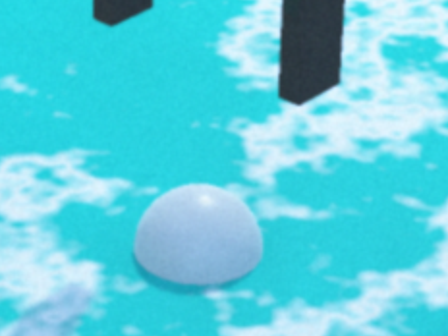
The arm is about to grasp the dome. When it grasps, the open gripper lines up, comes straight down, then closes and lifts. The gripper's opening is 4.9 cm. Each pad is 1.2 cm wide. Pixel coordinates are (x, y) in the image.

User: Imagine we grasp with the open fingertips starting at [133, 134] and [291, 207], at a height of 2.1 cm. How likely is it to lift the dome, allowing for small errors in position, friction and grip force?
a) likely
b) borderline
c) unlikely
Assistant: c
